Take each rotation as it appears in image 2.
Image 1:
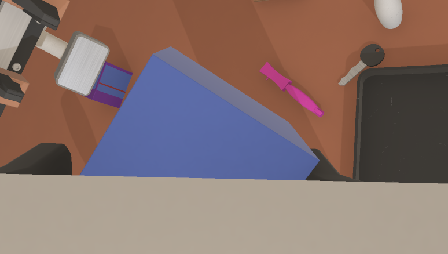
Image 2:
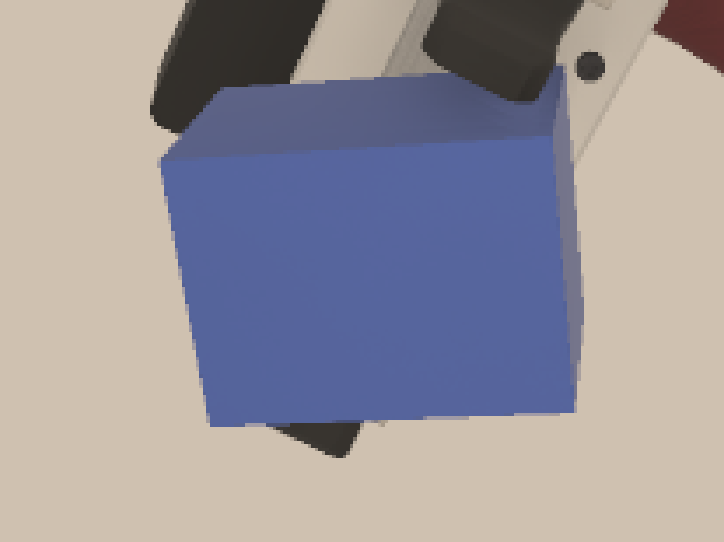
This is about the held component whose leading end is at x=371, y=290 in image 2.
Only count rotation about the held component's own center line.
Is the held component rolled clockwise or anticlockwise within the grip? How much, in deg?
anticlockwise, 32°

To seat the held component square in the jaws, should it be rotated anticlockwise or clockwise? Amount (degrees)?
clockwise, 32°

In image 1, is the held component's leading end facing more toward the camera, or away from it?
away
